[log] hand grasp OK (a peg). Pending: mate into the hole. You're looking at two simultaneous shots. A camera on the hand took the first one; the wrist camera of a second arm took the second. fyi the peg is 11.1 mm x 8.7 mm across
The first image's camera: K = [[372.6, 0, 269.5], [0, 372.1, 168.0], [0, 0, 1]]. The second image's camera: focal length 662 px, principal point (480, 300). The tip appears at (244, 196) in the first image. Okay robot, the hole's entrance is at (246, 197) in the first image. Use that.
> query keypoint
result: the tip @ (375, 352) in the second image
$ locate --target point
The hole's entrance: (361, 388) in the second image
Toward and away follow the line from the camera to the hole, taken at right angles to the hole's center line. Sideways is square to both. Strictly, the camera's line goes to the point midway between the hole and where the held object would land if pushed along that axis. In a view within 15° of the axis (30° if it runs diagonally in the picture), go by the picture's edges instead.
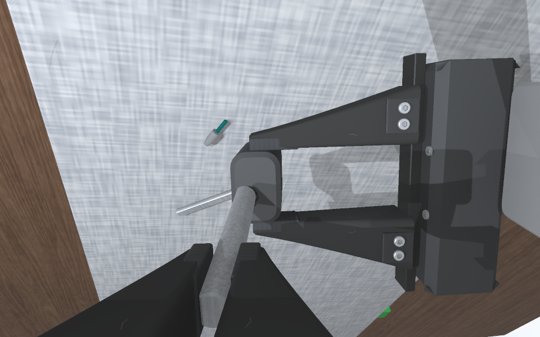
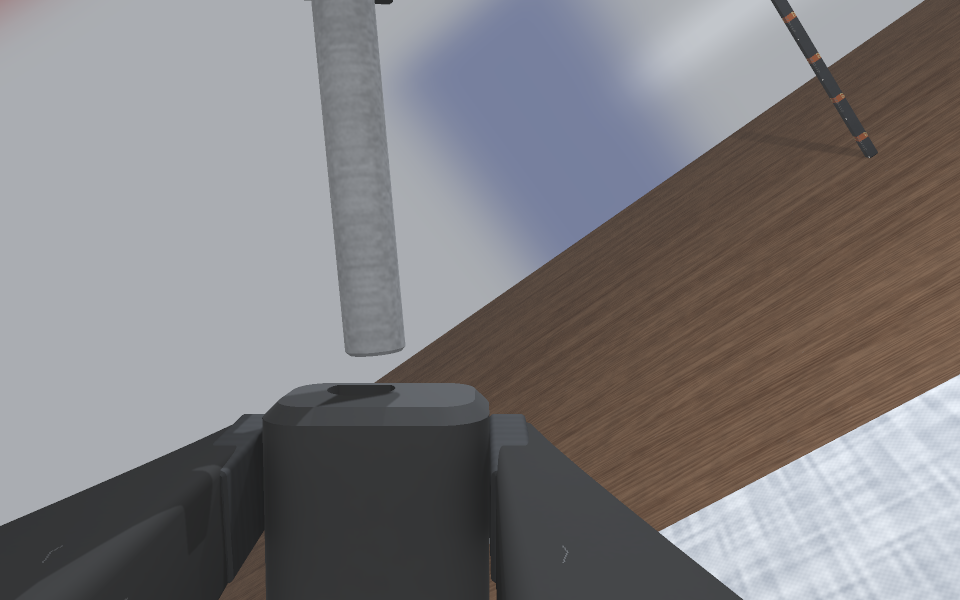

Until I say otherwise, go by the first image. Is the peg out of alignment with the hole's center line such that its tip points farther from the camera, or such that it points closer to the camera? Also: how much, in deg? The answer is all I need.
closer, 4 degrees
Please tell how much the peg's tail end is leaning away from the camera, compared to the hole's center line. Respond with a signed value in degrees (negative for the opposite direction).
+4
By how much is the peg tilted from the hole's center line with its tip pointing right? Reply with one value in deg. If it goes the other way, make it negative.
-2
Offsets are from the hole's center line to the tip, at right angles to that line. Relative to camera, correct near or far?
Far
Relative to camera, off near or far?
Near
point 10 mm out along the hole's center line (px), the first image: (244, 203)
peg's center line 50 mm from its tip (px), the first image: (231, 242)
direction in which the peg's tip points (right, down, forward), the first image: [0.03, -0.27, 0.96]
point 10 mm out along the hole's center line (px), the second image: (360, 335)
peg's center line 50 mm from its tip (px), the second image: (350, 76)
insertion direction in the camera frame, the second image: [0.00, 1.00, 0.06]
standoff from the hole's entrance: 0.7 cm
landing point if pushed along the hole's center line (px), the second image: (376, 388)
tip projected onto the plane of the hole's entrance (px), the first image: (246, 192)
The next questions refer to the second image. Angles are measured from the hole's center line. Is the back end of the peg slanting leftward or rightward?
It slants leftward.
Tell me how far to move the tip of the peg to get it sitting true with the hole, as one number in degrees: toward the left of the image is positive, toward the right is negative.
5°
